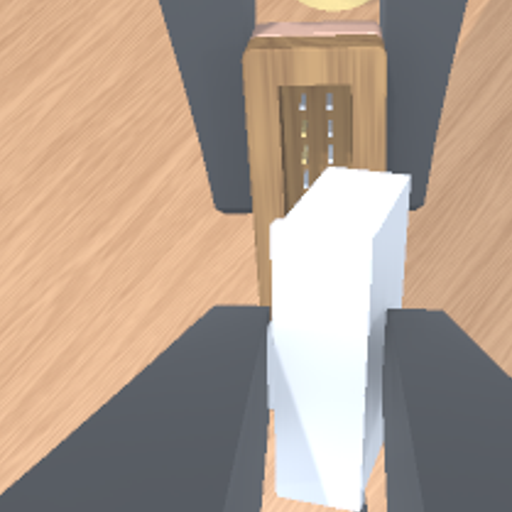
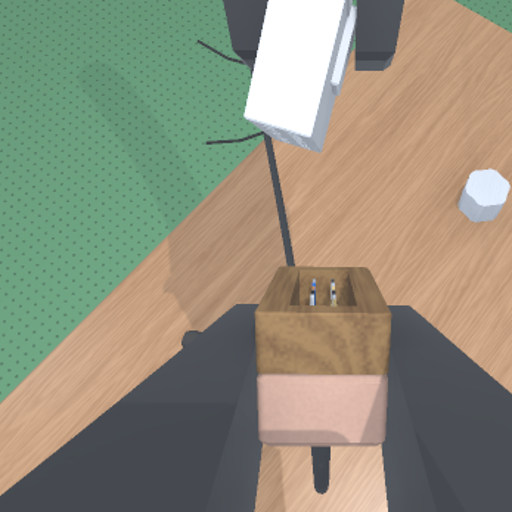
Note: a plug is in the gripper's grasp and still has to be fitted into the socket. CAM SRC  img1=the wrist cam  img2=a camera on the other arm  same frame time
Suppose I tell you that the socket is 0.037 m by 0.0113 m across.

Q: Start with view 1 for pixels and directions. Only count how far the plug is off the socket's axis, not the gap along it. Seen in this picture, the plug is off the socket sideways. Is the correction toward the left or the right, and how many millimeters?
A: Toward the left, 6.9 mm
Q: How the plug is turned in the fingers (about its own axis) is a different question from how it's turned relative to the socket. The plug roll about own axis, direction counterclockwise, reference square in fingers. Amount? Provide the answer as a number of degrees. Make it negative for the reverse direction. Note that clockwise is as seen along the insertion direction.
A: 0
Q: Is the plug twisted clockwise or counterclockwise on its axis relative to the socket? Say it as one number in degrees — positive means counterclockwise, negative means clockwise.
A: -2
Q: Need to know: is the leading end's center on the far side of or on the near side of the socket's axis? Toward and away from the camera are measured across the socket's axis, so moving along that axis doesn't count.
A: Far side
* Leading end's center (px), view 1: (364, 297)
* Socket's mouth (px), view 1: (318, 202)
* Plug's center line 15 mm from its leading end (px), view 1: (336, 349)
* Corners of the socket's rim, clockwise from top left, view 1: (277, 85), (352, 84), (353, 303), (289, 304)
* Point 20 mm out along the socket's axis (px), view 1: (315, 250)
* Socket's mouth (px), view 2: (323, 284)
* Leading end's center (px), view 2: (289, 138)
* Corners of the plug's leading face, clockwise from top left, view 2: (243, 118), (310, 138), (321, 153), (274, 139)
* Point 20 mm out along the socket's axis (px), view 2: (324, 179)
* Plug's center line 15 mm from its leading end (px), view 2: (309, 53)
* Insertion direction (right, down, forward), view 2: [-0.01, 0.95, 0.31]
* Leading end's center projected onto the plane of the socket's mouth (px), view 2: (290, 280)
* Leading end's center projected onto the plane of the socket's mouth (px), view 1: (360, 225)
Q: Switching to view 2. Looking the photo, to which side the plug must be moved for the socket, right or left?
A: Right
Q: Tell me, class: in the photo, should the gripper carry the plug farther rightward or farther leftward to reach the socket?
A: It should carry it farther rightward.
